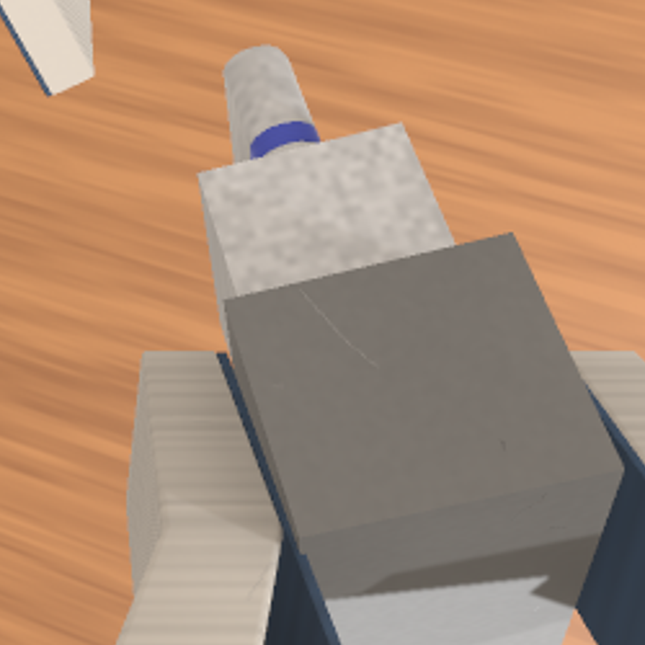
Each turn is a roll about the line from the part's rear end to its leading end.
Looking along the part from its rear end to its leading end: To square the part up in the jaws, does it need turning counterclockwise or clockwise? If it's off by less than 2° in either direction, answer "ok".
Clockwise

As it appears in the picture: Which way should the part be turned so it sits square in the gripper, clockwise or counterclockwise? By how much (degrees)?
Clockwise, 15.6°
